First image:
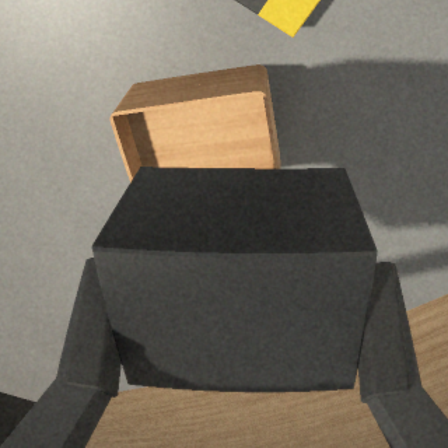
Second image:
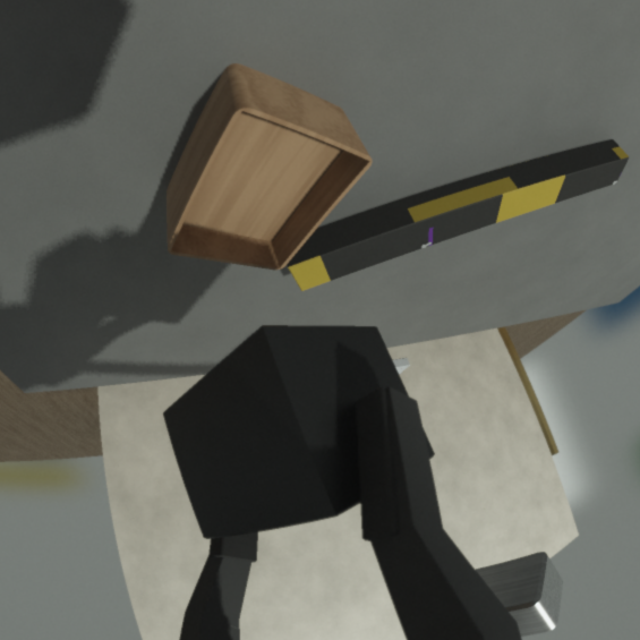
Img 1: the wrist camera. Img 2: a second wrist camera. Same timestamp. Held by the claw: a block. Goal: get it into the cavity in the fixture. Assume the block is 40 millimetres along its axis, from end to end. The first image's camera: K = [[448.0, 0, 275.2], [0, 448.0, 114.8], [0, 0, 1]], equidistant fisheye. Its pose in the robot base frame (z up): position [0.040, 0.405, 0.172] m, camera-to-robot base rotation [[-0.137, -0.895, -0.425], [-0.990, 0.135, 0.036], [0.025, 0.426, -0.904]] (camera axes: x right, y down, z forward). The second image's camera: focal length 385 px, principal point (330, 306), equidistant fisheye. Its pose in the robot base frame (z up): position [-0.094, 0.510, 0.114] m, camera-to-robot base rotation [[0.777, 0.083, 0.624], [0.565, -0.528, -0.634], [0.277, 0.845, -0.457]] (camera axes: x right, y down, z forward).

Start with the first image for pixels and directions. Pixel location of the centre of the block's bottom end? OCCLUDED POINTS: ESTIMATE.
(243, 234)

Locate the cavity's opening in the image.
(197, 157)

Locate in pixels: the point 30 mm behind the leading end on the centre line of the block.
(237, 304)

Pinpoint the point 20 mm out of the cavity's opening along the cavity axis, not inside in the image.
(189, 188)

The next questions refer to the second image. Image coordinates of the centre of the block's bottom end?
(264, 371)

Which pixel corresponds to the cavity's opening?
(264, 205)

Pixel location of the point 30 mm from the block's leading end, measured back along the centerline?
(302, 472)

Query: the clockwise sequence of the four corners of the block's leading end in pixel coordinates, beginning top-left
(164, 410), (262, 325), (373, 326), (265, 397)

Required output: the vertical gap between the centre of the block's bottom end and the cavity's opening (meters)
0.047 m

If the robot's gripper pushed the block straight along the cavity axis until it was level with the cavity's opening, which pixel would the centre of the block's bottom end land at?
(237, 244)

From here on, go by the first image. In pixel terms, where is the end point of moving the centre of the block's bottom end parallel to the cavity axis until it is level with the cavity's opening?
(247, 152)

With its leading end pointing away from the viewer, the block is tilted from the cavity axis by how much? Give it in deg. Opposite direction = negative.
7.8

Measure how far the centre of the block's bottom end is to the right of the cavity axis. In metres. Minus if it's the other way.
0.018

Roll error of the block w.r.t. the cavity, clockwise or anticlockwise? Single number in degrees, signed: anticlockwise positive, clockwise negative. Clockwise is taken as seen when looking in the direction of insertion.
-8.6

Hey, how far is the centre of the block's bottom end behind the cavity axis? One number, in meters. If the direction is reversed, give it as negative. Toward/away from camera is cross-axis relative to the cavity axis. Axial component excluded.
-0.006

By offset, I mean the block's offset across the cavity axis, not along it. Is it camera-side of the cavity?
Yes.
